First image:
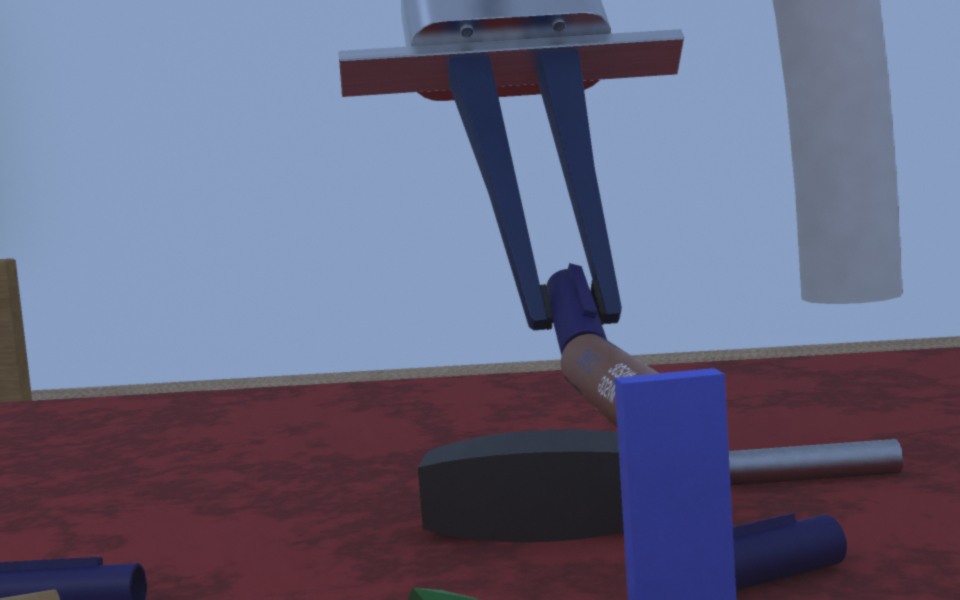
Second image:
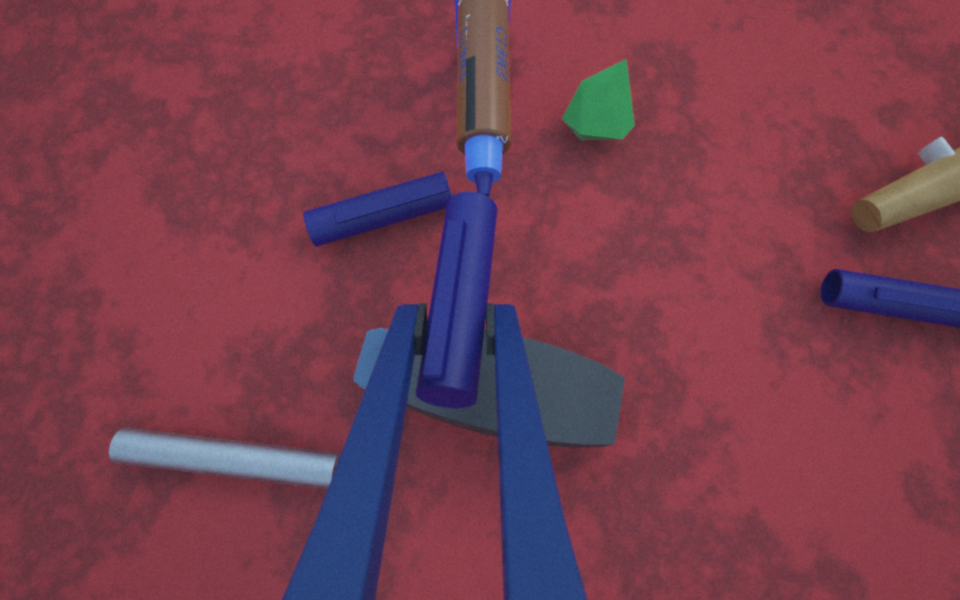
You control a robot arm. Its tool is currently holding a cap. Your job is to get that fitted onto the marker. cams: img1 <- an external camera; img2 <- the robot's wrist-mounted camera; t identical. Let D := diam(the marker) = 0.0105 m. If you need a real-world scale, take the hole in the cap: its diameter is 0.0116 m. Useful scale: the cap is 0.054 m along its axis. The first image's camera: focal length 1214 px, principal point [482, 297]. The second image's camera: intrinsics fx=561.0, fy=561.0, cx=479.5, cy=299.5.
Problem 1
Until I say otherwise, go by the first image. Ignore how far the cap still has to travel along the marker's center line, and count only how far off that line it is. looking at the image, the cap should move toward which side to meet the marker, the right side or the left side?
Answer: the left side
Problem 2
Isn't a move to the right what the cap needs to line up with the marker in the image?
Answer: No
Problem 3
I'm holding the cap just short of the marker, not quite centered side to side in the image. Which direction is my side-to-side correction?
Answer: Leftward.
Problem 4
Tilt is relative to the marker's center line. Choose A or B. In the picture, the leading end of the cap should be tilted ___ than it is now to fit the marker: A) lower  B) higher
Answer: B
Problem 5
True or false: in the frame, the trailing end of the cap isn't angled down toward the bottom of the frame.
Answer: True
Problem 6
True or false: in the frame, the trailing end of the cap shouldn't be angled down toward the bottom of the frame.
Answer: False
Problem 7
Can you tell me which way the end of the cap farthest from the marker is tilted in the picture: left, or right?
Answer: Right
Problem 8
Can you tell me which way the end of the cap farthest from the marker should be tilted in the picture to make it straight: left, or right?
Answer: Left
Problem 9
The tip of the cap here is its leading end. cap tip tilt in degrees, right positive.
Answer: -4.8
